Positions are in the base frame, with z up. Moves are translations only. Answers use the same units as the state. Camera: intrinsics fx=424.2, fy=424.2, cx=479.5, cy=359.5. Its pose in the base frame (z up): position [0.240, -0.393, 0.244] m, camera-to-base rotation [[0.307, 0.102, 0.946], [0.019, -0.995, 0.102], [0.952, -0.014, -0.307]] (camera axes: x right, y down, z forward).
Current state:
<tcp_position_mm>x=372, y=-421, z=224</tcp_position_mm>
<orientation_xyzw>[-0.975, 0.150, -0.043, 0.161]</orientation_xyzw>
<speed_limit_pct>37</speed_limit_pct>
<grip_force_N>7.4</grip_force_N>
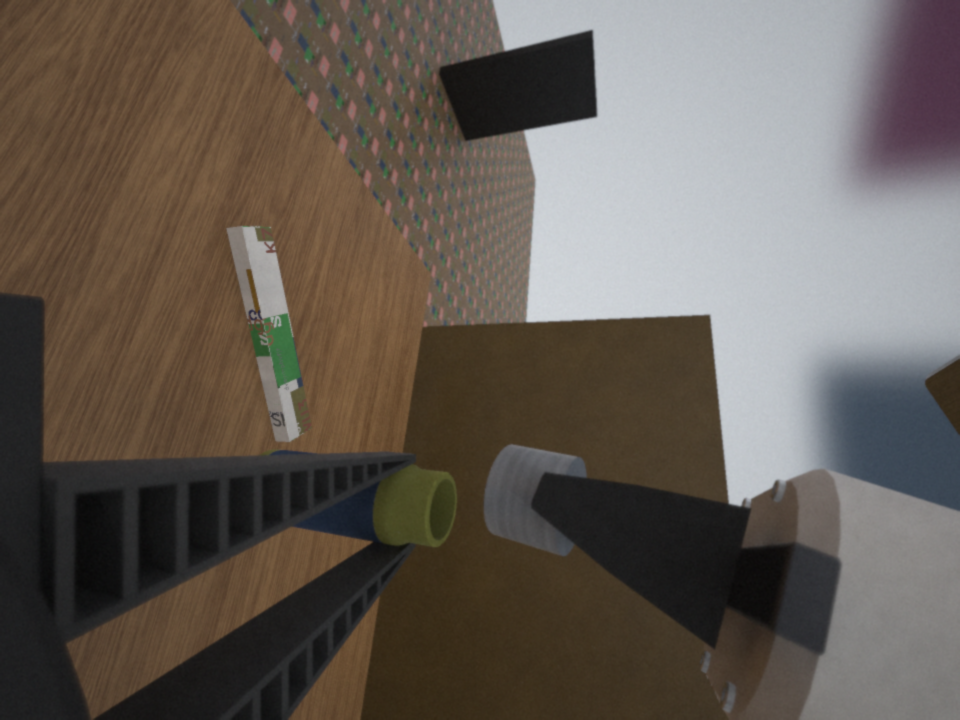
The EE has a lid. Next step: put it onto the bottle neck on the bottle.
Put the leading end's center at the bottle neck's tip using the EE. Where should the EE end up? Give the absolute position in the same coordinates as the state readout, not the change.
x=370, y=-429, z=203
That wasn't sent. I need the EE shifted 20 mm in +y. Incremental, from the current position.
x=0, y=20, z=0
